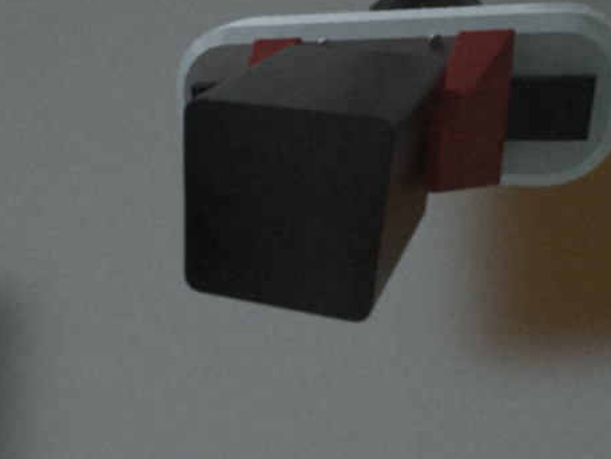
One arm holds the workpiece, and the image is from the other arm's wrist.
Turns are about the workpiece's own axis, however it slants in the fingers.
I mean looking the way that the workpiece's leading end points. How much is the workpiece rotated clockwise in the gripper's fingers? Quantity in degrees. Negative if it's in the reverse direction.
-6
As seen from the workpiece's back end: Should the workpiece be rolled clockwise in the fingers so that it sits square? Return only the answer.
yes
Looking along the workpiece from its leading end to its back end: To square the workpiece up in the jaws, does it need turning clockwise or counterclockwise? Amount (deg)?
counterclockwise, 6°
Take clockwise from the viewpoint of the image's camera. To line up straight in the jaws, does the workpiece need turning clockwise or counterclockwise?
counterclockwise
